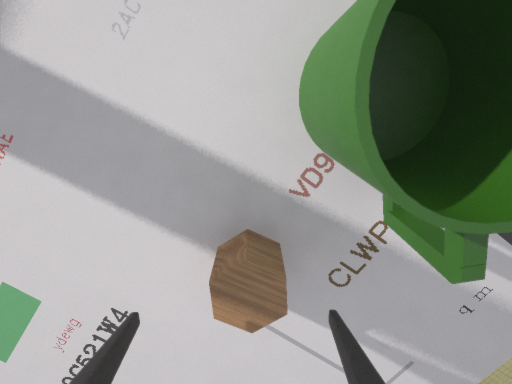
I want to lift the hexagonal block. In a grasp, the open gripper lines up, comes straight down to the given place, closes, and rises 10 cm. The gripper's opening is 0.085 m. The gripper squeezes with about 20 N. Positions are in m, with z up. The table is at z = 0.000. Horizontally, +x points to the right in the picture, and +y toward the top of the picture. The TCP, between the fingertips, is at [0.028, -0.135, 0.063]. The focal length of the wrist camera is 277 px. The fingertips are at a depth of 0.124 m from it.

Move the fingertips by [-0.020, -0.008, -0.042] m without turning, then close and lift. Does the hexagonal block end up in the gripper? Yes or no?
No

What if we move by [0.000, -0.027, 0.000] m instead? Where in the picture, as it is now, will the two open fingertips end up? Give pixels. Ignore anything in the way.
[146, 363] and [324, 360]

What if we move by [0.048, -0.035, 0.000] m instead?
[248, 375] and [421, 372]

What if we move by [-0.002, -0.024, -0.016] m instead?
[153, 332] and [313, 330]

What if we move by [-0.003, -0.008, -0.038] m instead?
[161, 281] and [306, 280]
